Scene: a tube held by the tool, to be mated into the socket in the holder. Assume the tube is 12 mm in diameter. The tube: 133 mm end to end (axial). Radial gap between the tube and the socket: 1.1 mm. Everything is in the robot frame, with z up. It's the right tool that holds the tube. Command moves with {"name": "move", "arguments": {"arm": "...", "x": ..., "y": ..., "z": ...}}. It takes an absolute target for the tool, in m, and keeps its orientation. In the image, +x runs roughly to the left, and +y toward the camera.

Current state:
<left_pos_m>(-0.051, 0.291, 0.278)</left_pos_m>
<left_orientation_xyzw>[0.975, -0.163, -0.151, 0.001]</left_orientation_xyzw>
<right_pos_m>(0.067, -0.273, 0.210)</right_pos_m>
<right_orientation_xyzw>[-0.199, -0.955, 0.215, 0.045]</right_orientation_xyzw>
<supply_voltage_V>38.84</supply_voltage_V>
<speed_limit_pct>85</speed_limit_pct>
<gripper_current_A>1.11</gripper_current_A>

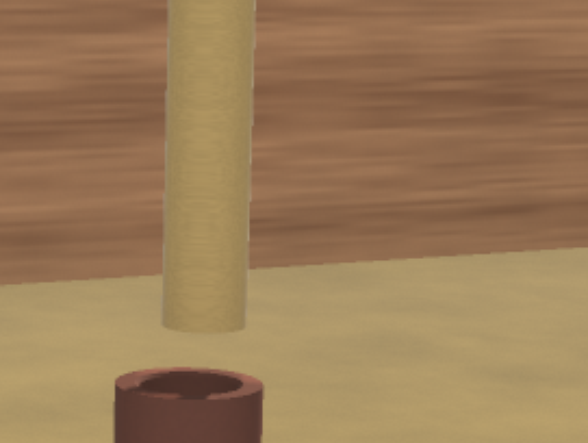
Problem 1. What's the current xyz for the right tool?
(0.067, -0.273, 0.210)

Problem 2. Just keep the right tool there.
{"name": "move", "arguments": {"arm": "right", "x": 0.067, "y": -0.273, "z": 0.210}}

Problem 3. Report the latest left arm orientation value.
[0.975, -0.163, -0.151, 0.001]
